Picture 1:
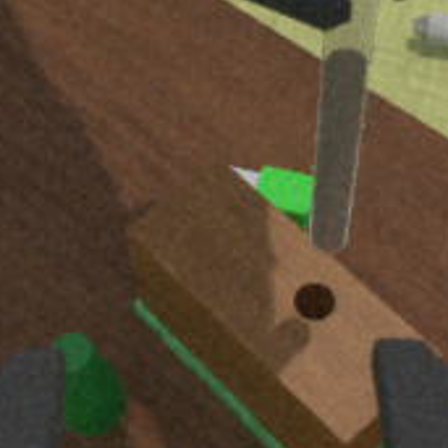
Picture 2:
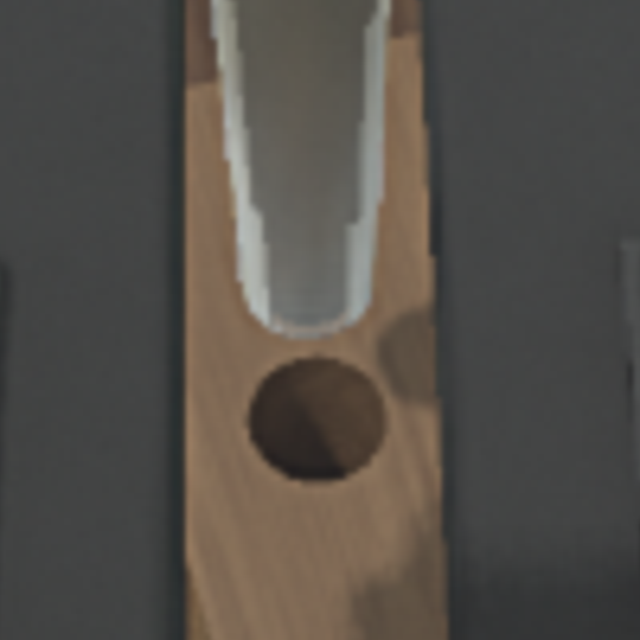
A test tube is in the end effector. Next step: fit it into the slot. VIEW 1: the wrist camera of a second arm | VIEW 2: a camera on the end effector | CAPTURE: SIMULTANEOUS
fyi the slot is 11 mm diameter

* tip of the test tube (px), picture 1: [327, 240]
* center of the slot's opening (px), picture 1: [314, 301]
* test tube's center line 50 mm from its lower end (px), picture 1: [344, 84]
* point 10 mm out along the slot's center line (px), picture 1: [317, 283]
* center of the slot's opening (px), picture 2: [317, 419]
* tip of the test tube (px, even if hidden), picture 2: [308, 281]
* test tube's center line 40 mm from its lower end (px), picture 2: [302, 41]
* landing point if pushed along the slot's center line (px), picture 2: [301, 429]
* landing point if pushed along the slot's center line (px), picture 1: [317, 296]
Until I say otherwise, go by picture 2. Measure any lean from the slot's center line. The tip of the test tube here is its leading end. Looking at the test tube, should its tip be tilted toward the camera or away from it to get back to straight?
toward
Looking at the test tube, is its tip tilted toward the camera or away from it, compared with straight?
away
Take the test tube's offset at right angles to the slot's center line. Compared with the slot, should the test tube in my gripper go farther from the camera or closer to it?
It should go farther from the camera.
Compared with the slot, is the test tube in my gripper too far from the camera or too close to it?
It's too close to the camera.
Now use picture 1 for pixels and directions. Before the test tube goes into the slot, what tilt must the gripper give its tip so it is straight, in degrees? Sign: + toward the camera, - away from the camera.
-5°
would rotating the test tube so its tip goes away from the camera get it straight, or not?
yes
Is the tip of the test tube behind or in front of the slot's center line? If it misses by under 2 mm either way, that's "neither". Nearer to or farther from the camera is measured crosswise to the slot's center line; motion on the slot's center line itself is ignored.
neither
